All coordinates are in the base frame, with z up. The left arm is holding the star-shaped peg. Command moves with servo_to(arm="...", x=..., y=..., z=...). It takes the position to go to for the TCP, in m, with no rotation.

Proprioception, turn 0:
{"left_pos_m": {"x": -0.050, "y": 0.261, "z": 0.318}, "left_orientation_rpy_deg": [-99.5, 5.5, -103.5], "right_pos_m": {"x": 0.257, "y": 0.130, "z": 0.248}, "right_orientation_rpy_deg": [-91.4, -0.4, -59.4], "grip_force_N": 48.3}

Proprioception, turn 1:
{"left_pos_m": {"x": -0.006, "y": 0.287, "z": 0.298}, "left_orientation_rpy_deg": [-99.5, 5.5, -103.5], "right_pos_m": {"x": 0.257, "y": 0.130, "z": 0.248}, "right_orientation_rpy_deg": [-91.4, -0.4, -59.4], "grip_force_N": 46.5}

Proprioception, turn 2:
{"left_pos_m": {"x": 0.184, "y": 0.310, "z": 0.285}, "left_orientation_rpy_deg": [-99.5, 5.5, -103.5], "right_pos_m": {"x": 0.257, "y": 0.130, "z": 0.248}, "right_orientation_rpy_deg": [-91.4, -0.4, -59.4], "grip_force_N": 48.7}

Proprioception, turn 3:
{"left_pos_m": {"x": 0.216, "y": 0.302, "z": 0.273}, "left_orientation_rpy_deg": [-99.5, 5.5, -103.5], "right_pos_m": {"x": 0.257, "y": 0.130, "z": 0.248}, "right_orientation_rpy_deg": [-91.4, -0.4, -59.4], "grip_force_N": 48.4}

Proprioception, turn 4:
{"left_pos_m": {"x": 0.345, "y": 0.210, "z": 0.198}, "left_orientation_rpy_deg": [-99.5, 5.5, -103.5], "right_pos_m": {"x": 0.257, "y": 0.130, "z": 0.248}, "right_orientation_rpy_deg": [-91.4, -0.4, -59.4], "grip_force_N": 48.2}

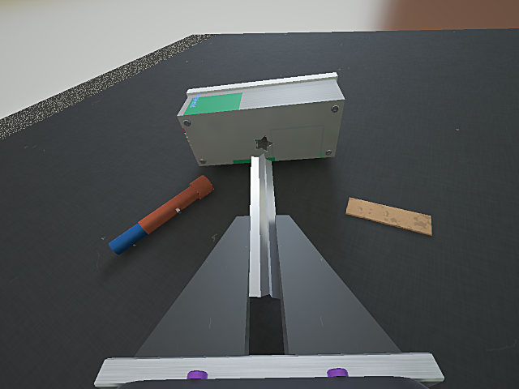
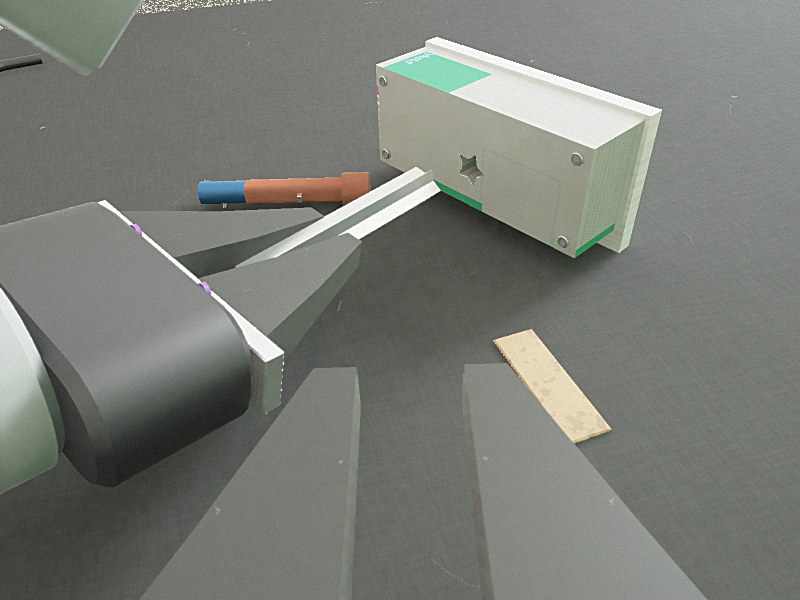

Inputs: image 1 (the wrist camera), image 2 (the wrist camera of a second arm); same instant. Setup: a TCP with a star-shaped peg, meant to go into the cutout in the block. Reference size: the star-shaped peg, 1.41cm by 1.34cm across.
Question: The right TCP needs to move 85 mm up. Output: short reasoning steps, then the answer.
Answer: Now at {"x": 0.257, "y": 0.130, "z": 0.248}
Move by {"x": 0.000, "y": 0.000, "z": 0.085}
x: 0.257 + 0.000 = 0.257
y: 0.130 + 0.000 = 0.130
z: 0.248 + 0.085 = 0.333
Answer: servo_to(arm="right", x=0.257, y=0.130, z=0.333)
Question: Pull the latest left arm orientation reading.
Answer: [-99.5, 5.5, -103.5]
